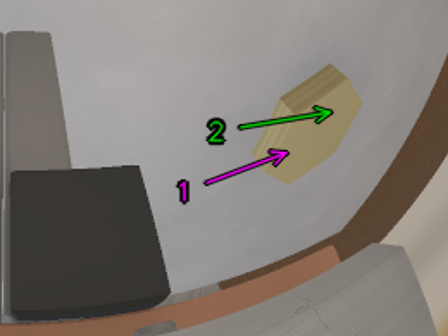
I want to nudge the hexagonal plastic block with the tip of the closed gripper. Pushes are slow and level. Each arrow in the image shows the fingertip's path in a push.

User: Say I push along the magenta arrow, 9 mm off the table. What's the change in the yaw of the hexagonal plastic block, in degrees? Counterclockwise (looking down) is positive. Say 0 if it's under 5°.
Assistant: 13
